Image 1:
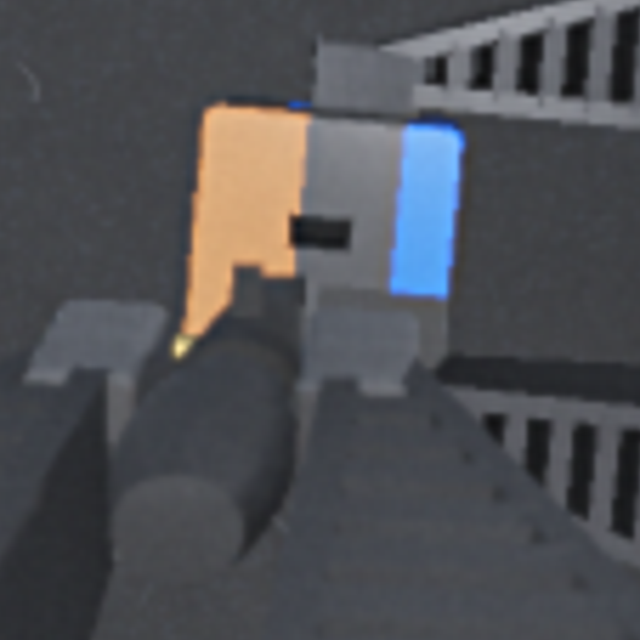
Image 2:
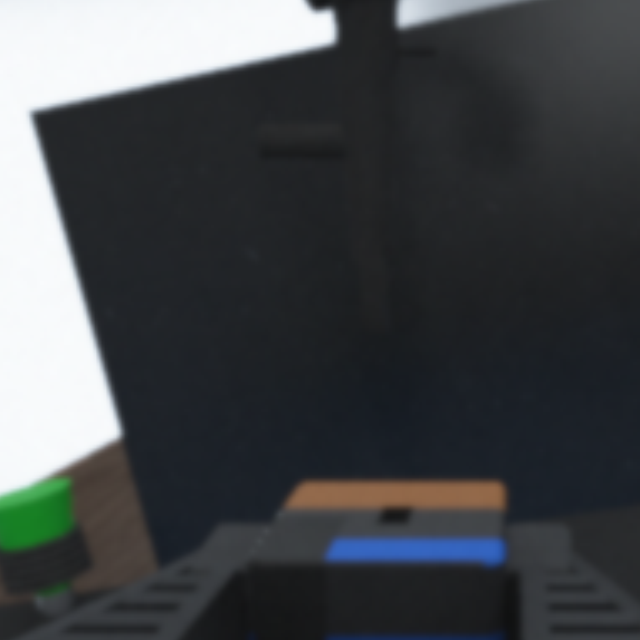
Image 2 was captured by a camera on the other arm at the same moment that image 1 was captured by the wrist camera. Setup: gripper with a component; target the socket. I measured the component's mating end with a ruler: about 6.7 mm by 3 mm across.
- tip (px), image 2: [375, 329]
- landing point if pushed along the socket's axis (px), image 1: [294, 250]
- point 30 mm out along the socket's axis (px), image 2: [390, 292]
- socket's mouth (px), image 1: [320, 233]
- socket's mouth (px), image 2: [395, 514]
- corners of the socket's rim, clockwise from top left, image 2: [384, 506], [412, 506], [406, 524], [377, 524]
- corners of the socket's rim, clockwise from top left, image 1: [291, 215], [351, 221], [348, 251], [289, 245]
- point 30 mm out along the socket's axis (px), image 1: [300, 275]
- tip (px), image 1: [275, 286]
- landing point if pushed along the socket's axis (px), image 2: [380, 507]
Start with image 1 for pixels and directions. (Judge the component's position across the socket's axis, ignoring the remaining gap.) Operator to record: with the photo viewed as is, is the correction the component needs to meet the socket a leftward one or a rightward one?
Rightward
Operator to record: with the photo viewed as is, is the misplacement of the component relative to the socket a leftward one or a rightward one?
Leftward
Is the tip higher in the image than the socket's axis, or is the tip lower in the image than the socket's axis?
lower
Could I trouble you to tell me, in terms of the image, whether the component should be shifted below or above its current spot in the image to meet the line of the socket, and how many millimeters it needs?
Above, 2.2 mm
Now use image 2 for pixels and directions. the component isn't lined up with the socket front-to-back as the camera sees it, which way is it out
back, away from the camera
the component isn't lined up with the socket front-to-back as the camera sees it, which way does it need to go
forward, toward the camera
